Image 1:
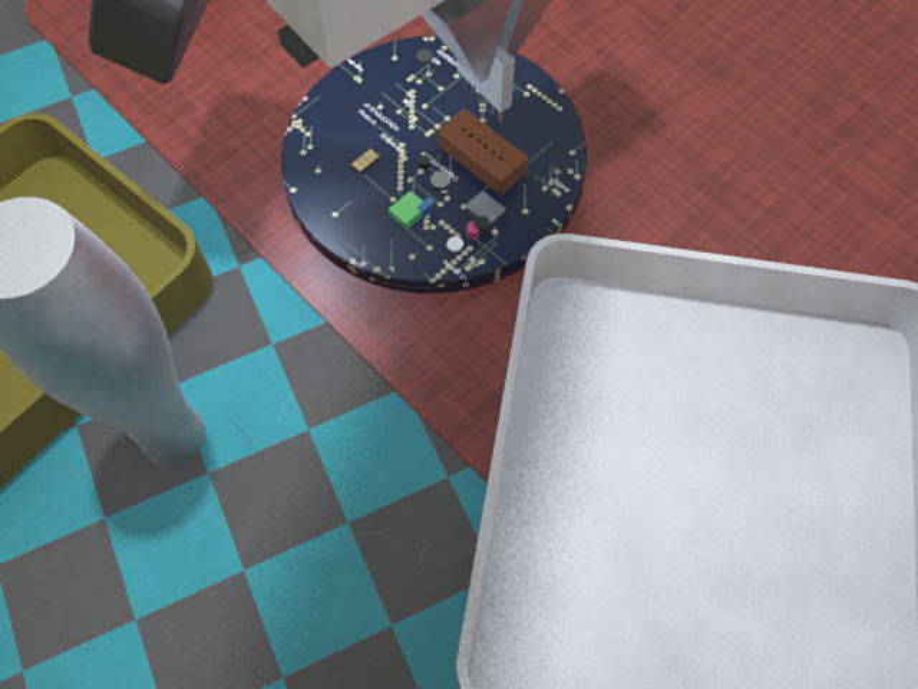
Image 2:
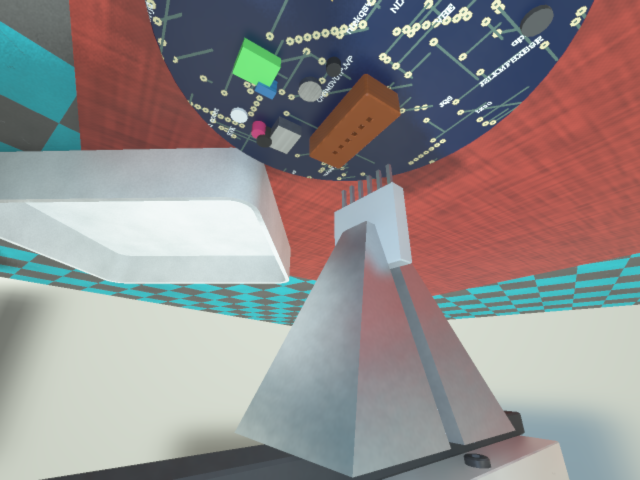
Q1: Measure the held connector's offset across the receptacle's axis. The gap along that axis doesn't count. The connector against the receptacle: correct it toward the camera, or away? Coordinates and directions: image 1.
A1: toward the camera

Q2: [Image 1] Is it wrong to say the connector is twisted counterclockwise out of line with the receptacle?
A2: Yes

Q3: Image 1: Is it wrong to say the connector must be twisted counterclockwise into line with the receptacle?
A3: No
